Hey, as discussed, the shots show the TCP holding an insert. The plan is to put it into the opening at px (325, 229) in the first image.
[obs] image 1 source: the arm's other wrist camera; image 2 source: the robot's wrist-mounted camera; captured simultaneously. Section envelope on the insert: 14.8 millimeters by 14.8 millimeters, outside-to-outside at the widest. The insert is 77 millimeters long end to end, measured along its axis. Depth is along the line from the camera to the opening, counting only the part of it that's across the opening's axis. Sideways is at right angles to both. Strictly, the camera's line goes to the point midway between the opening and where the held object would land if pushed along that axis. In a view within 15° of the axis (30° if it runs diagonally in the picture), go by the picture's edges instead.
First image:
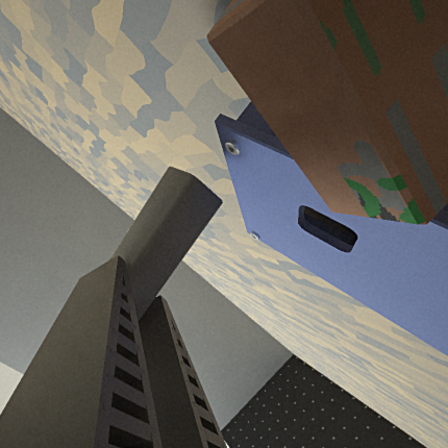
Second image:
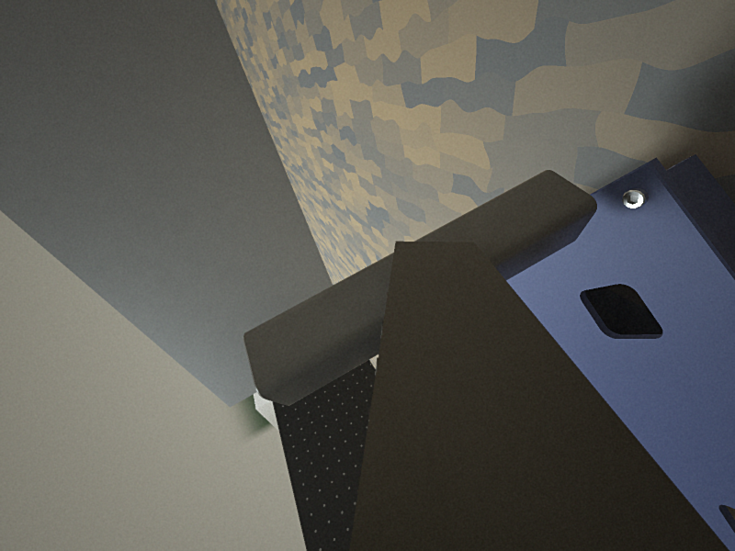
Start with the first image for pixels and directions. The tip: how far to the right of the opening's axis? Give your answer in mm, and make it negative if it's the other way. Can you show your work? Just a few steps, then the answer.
Tip at [196, 183], opening at [325, 229]
Gap along the axis ≈ 10.3 mm
Pushed straight in, it lands at [220, 152]
Its miss has a component of 130.1 px to the left
Scale that way ≈ 3.69 px/mm
Offset = 130.1 / 3.69 = 35.3 mm
Answer: -35.3
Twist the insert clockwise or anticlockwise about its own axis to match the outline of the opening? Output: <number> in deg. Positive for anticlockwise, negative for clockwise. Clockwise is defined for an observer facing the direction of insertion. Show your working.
Across its tip, its midline runs from [179, 168] to [211, 197]
Matched to the opening, that would run from [186, 172] to [204, 193]
So it's rolled about 25° anticlockwise
Answer: -25
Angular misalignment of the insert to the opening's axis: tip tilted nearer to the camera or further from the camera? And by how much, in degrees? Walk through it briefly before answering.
If it were straight, the insert would be seen about 75° from end-on
It's seen about 82° from end-on
Its tail end leans 82 - 75 = 7° further from the camera, so its tip points nearer to the camera
Answer: 7° nearer
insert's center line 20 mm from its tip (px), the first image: [155, 243]
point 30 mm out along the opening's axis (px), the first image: [248, 315]
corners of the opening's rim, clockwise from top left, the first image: [299, 201], [360, 233], [349, 255], [297, 226]
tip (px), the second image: [559, 206]
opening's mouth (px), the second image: [617, 312]
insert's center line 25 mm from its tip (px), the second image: [471, 255]
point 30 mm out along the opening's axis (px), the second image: [537, 369]
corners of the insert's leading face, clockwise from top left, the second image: [545, 164], [603, 201], [572, 245], [527, 210]
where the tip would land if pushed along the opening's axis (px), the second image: [589, 190]
